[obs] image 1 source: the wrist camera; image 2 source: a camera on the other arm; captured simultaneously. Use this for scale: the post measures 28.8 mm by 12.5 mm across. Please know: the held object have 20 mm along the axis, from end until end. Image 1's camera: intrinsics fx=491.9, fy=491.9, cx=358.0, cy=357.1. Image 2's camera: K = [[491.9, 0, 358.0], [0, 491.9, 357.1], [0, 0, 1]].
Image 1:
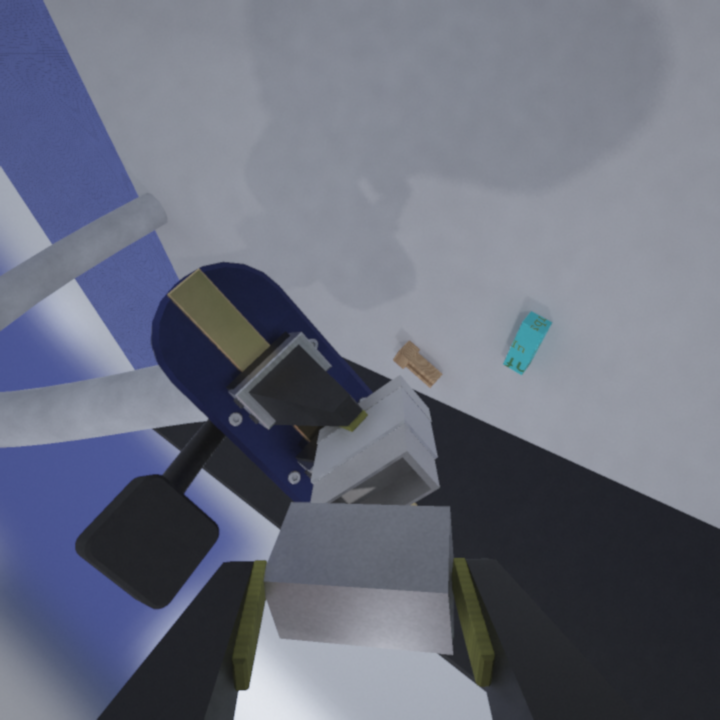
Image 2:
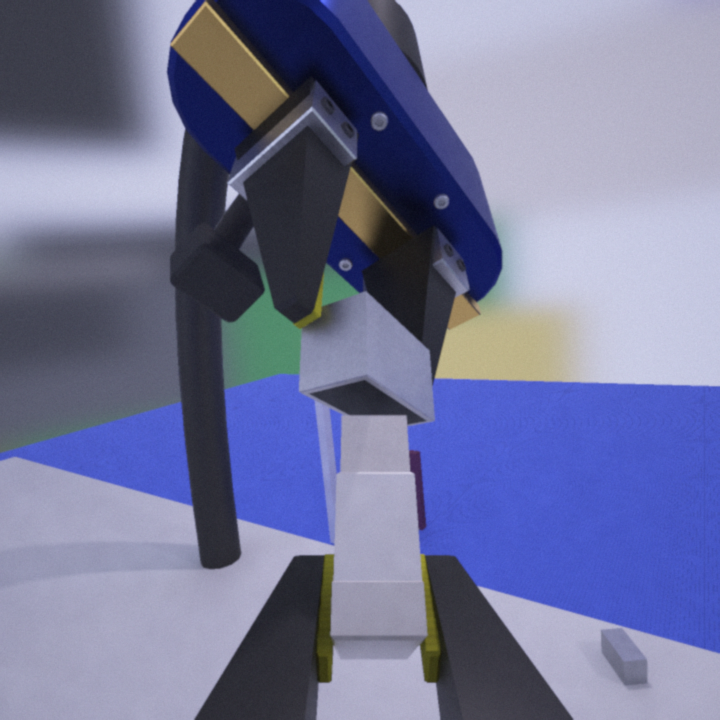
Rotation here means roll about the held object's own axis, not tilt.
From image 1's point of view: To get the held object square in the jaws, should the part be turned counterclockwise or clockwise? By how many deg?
clockwise, 9°
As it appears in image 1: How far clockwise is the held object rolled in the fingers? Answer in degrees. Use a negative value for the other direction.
-9
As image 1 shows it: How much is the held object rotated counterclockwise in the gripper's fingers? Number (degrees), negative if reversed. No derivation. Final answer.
9
